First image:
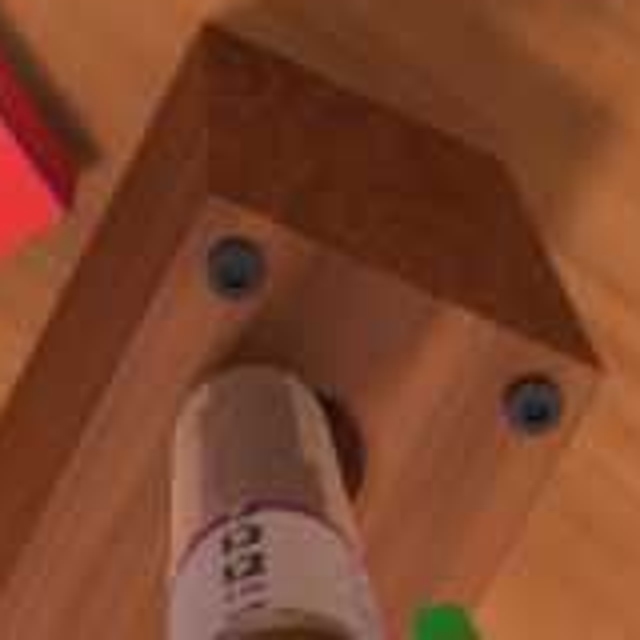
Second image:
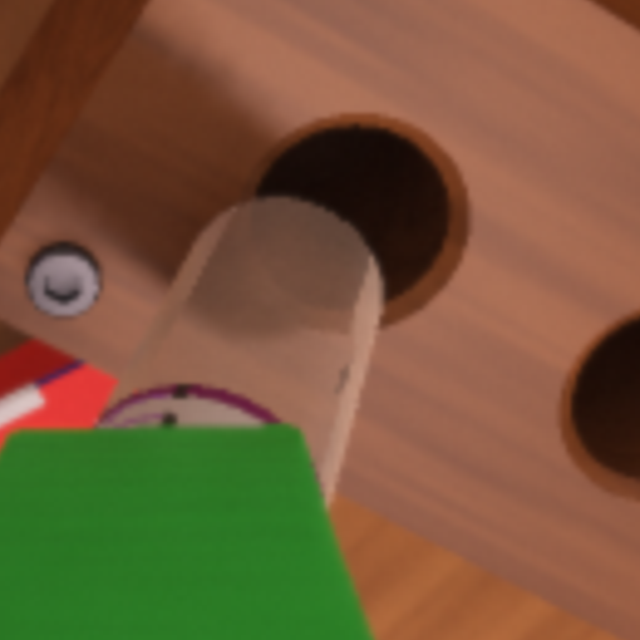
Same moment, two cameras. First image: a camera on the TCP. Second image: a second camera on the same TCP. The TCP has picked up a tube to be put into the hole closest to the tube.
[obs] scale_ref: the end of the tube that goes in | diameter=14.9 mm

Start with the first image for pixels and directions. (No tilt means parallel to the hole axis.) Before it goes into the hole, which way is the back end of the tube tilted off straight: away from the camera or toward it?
The back end is tilted 15° toward the camera.
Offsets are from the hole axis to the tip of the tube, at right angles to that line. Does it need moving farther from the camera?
Yes.
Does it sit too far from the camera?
No.
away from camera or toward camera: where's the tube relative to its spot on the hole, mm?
toward camera, 5.5 mm
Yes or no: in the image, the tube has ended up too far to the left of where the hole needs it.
Yes
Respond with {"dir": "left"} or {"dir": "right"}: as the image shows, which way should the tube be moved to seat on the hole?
{"dir": "right"}
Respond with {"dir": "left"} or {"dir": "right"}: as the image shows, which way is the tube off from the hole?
{"dir": "left"}
